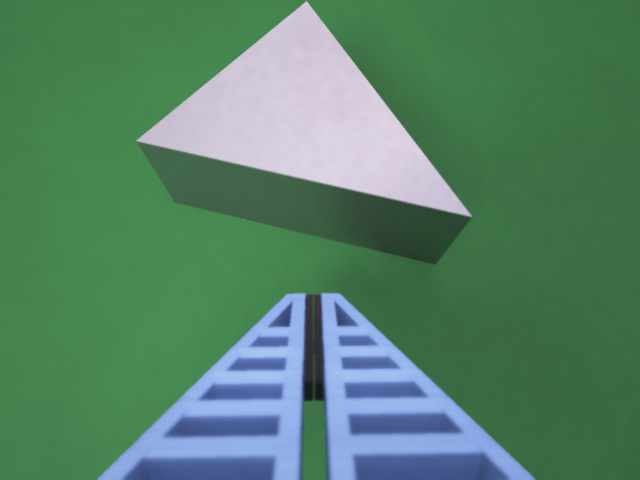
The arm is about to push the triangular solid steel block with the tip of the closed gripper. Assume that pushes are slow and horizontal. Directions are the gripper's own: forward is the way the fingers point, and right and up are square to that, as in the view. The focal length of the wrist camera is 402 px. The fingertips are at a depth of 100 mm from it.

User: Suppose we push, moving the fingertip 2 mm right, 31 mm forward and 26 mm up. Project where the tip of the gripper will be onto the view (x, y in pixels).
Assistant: (320, 166)

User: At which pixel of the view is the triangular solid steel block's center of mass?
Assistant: (302, 145)

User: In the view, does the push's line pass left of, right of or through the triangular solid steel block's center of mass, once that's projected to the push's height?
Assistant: Right of it

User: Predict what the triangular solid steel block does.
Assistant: It slides, and turns counterclockwise by about 15° (seen from above).
